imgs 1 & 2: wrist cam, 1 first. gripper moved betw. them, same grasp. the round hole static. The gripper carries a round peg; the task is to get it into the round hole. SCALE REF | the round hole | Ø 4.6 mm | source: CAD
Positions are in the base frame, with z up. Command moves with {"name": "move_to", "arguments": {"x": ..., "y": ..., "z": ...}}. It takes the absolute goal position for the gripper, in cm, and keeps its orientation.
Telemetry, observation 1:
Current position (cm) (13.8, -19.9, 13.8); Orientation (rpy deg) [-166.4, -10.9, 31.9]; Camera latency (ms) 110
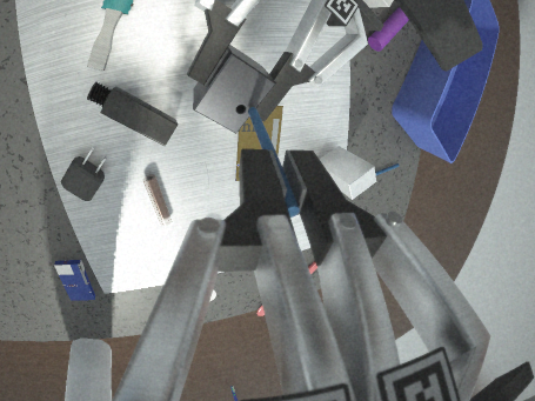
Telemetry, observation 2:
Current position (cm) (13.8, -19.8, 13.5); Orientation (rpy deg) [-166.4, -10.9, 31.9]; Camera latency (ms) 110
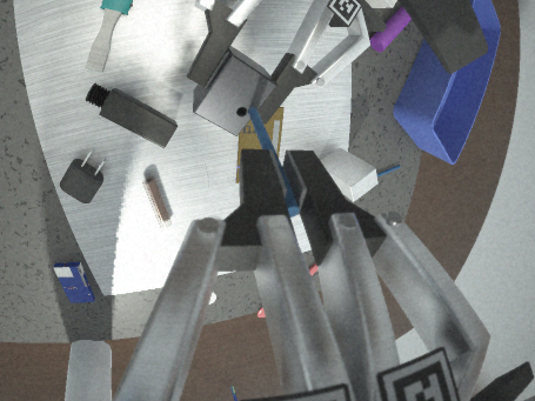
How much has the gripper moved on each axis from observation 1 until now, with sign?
(0.0, 0.1, -0.3)

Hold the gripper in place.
{"name": "move_to", "arguments": {"x": 13.8, "y": -19.8, "z": 13.5}}
